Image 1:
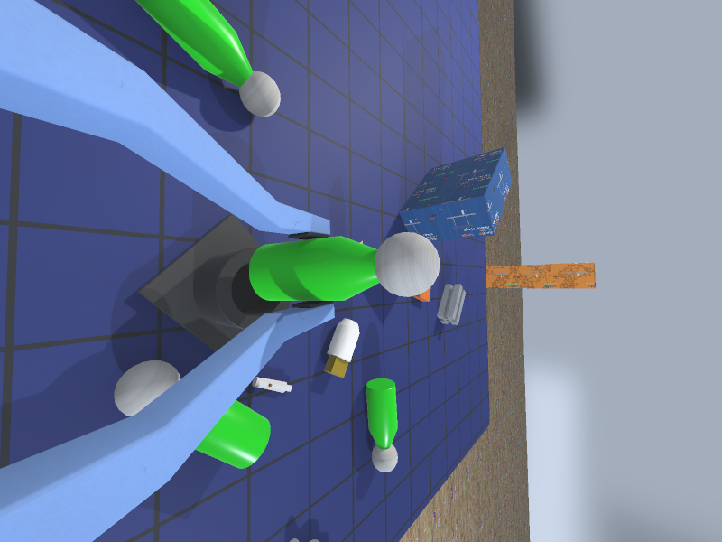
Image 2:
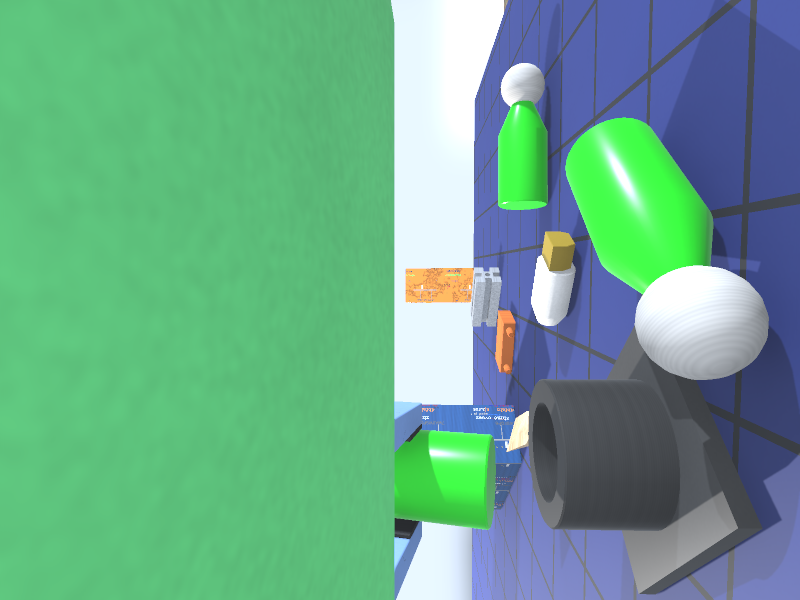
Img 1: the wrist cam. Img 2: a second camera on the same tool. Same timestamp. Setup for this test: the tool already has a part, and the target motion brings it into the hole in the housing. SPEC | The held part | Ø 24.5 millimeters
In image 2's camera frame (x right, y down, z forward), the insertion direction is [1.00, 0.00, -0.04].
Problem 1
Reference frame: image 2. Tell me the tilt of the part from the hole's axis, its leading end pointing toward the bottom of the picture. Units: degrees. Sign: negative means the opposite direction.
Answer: 4
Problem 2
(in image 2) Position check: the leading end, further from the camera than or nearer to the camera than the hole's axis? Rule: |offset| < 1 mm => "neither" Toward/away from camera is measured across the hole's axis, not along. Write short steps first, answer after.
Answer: Image 2: leading end at (491, 481), hole at (543, 451)
Image 1: leading end at (270, 272), hole at (259, 288)
Let g be the gap along the axis, d the offset away from image 2's camera, and s the offset downward in image 2
s ≈ 8.0 mm
In image 2 it looks 14.4 mm out along the axis: 0.97 g + 0.24 d - 0.01 s = 14.4
In image 1 it looks 4.3 mm out along the axis: 0.49 g + 0.79 d - 0.36 s = 4.3
Solving: g = 15.0 mm, d = -0.2 mm
So: neither
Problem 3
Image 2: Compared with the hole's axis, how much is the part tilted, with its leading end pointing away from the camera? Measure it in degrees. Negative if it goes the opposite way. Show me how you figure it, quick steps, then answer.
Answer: If it were straight, the part would be seen about 82° from end-on
It's seen about 96° from end-on
Its rear end leans 96 - 82 = 14° further from the camera, so its leading end points nearer to the camera
So: -14
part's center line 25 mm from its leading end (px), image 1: (318, 269)
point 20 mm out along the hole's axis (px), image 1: (283, 289)
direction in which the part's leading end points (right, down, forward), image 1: [-0.90, 0.05, 0.44]
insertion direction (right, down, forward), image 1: [-0.76, 0.03, 0.65]
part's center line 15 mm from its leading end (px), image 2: (437, 475)
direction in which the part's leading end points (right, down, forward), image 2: [0.96, -0.01, -0.29]
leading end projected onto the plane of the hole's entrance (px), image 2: (546, 481)
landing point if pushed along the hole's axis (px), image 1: (252, 273)
